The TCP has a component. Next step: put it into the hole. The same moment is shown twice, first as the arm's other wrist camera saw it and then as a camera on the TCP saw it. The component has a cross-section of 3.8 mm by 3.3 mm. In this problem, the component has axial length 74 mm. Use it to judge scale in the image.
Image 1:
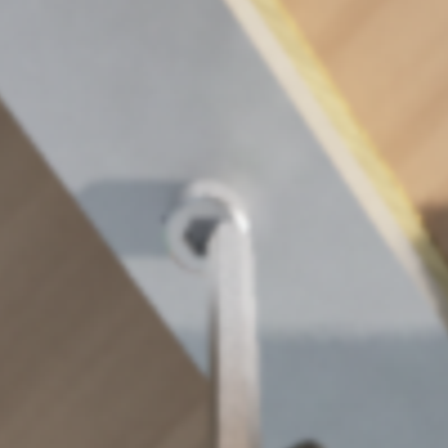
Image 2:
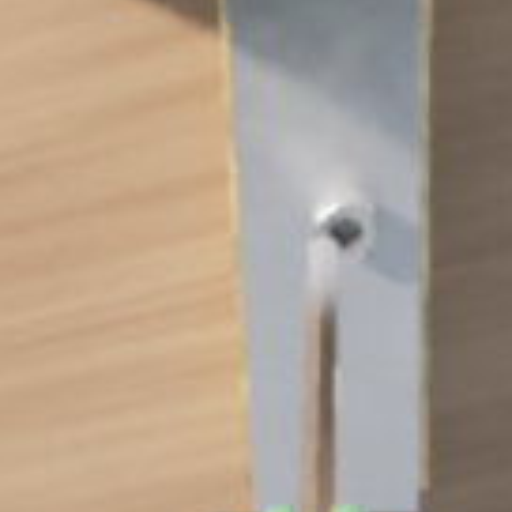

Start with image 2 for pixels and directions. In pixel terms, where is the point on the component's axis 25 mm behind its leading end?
(320,350)
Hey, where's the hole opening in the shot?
(345,233)
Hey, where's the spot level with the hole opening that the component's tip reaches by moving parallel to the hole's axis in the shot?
(323,233)
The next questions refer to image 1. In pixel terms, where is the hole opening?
(205,237)
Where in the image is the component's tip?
(230,239)
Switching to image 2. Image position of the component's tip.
(323,249)
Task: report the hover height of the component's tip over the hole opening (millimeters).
4.4
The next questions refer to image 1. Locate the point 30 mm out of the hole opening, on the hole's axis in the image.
(203,363)
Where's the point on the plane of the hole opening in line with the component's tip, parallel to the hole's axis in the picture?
(230,223)
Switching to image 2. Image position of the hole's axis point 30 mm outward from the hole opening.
(347,351)
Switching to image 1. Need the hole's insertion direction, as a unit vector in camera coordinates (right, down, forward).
[-0.02, -0.47, 0.88]
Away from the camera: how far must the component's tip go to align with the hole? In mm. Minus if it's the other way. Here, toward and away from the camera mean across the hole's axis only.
1.4
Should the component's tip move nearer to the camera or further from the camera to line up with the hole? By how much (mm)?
1.4 mm further
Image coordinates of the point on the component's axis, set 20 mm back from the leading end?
(232,320)
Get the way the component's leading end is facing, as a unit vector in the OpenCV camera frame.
[-0.02, -0.47, 0.88]
